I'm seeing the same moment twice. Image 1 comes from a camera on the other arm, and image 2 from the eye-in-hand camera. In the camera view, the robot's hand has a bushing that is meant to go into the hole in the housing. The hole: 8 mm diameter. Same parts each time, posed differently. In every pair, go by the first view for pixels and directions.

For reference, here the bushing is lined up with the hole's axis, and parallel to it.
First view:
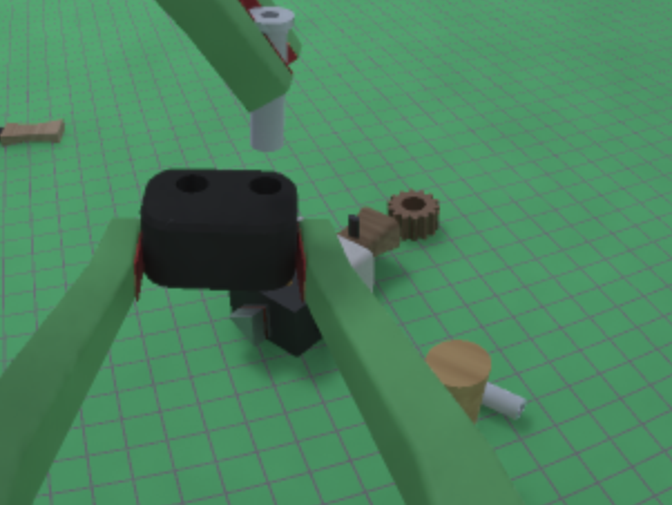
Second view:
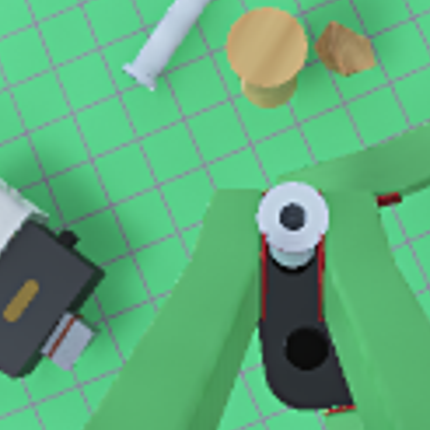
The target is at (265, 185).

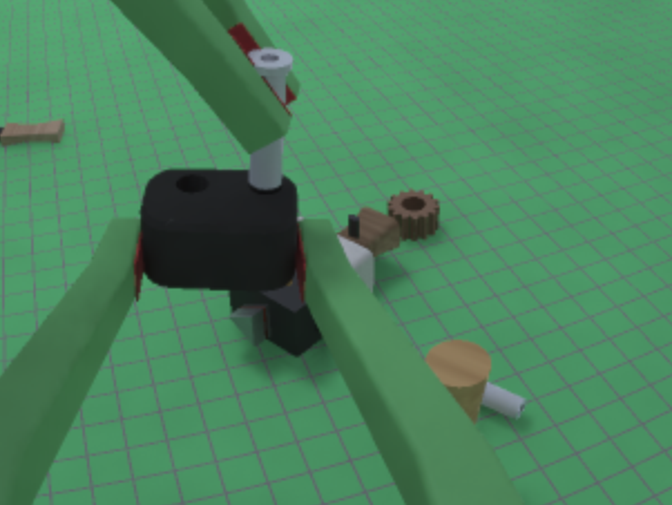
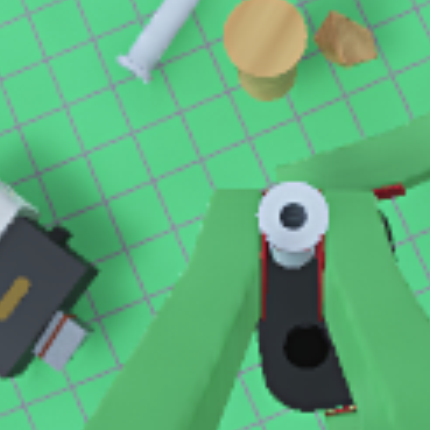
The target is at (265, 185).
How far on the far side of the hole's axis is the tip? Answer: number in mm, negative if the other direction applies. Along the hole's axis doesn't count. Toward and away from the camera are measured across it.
-0.1

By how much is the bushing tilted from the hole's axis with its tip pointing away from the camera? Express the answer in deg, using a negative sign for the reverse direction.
0

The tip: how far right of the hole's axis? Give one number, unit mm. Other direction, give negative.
-0.1

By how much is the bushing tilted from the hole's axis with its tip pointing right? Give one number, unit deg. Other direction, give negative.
0

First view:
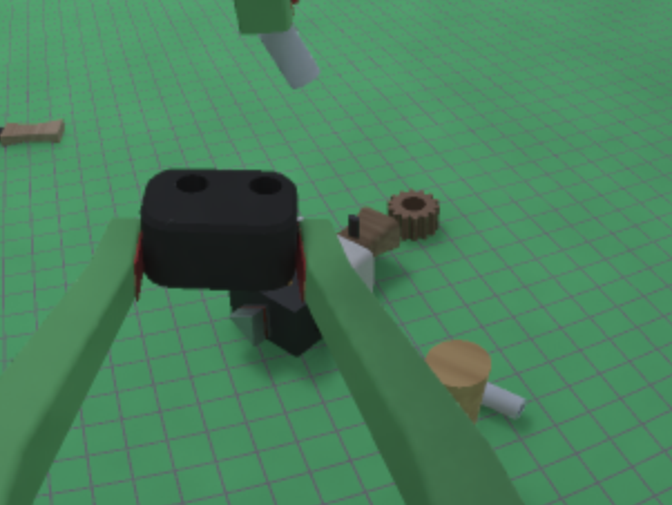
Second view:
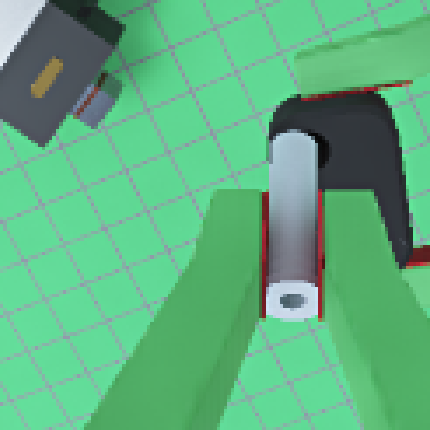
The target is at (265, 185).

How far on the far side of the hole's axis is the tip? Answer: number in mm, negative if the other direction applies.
+2.2

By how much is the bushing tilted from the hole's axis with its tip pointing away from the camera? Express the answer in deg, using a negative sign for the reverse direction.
-4

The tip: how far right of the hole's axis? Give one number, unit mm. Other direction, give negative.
+8.4

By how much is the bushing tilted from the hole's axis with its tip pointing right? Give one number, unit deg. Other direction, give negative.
+33
